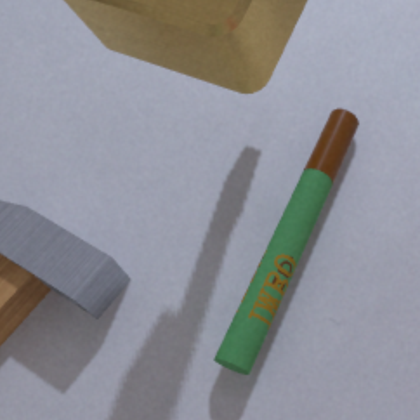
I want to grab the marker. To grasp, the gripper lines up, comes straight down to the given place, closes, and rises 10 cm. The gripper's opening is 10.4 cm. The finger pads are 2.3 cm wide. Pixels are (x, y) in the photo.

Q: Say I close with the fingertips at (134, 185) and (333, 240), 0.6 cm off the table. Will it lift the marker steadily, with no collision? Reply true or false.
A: true
